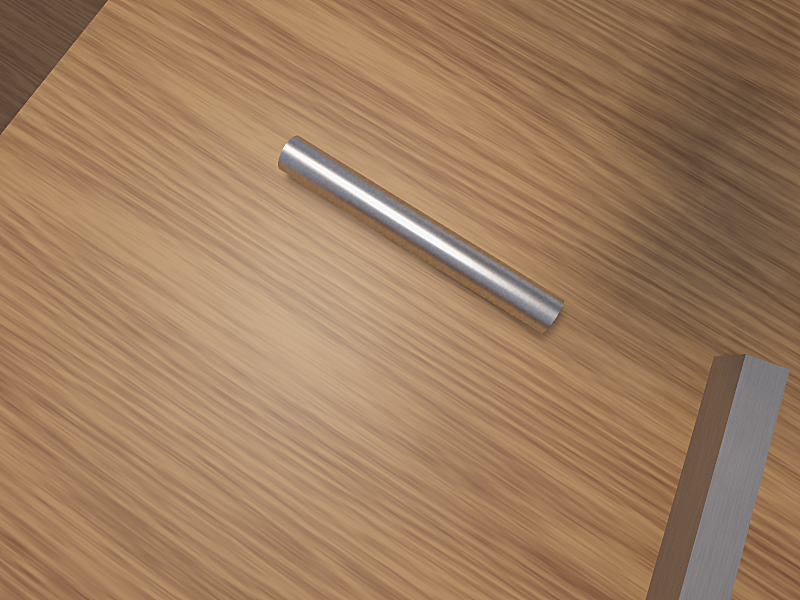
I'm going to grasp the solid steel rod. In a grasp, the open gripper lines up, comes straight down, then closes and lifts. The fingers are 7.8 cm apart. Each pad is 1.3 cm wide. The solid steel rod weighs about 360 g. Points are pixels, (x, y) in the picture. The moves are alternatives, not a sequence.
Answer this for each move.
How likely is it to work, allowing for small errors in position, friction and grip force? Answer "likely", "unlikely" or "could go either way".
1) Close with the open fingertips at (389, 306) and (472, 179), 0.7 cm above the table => likely
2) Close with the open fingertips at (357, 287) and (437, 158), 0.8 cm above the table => likely
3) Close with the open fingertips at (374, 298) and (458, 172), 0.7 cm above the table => likely
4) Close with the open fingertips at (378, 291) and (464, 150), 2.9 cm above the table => unlikely
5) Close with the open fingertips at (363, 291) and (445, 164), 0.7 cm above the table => likely
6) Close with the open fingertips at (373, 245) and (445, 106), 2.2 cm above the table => unlikely
